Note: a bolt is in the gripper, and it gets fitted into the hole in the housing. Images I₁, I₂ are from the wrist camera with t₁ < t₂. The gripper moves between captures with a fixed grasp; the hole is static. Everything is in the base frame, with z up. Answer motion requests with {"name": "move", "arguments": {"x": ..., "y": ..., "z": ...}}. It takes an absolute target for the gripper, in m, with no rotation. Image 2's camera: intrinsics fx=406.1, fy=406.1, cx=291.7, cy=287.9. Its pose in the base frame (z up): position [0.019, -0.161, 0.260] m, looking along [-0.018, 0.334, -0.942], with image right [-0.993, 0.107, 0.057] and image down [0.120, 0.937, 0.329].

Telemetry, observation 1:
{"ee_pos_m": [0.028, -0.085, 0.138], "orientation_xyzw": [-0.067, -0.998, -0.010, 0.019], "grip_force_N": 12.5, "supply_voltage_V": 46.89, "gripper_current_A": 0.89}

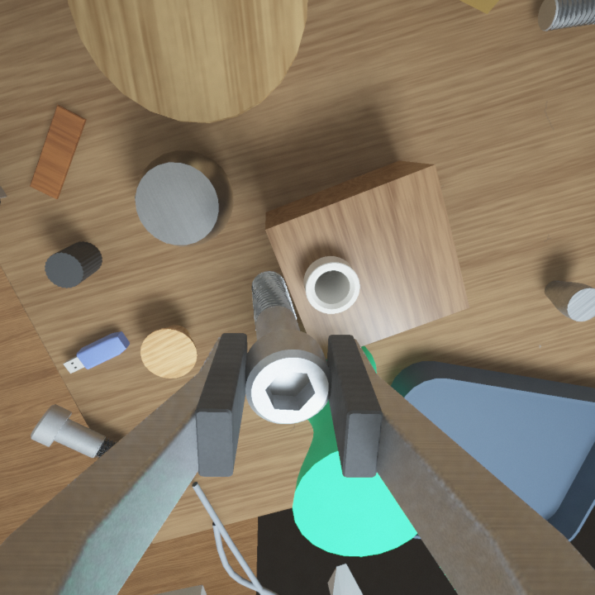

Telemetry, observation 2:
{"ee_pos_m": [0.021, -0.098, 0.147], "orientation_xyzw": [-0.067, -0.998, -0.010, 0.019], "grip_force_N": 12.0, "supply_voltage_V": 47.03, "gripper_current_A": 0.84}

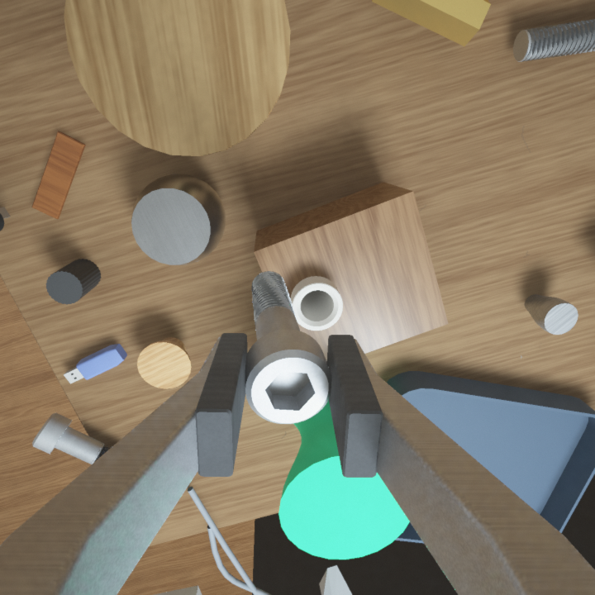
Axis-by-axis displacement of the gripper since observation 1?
[-0.007, -0.013, 0.009]
